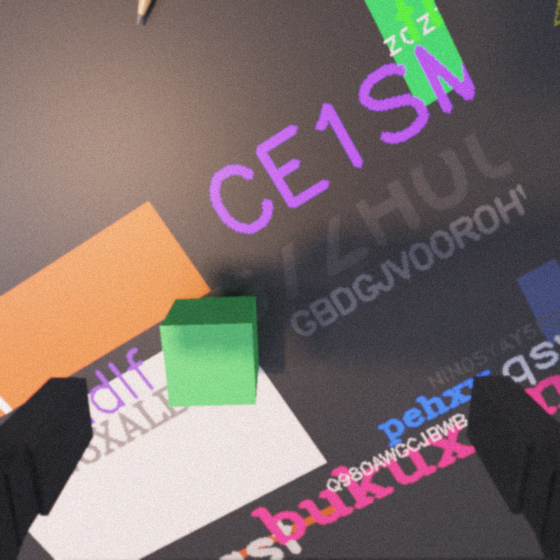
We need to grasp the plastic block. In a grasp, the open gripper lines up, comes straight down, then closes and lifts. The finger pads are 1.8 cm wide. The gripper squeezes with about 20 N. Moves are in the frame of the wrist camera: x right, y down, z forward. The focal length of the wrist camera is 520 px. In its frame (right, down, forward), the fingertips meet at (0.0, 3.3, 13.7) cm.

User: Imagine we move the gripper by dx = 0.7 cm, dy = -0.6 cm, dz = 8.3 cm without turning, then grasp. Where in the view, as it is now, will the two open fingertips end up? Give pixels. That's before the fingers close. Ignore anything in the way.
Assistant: (179, 345) and (415, 344)

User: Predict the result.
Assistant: A finger hits the plastic block on the way in.
